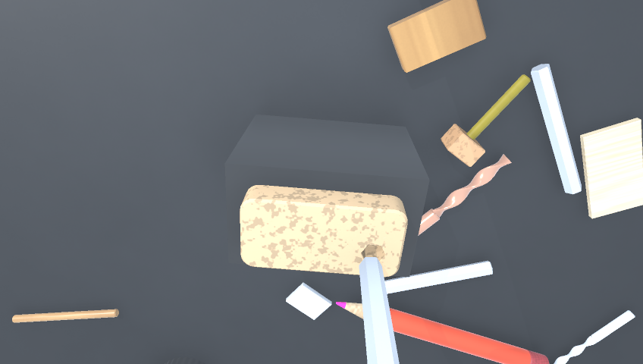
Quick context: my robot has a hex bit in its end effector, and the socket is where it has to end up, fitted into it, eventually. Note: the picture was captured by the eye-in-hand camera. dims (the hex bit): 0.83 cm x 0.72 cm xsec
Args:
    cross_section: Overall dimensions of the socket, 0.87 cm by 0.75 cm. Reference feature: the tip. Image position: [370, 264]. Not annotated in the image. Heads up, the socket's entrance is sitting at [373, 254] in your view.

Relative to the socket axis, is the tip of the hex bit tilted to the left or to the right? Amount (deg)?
Left, 1°
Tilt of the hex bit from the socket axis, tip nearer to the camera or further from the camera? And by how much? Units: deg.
Further, 3°
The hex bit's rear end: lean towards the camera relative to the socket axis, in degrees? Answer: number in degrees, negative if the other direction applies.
3
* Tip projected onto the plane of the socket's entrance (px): [370, 262]
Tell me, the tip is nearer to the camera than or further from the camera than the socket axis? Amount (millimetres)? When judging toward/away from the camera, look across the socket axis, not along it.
Further, 3 mm
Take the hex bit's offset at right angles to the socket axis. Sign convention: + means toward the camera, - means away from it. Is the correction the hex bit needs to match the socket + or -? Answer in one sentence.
The correction is +.
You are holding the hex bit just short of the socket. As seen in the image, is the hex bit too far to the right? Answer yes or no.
No
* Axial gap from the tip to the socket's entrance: 2 mm
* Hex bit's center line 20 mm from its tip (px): [375, 300]
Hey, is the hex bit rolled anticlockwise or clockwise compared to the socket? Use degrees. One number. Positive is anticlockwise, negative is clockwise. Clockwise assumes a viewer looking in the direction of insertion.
4
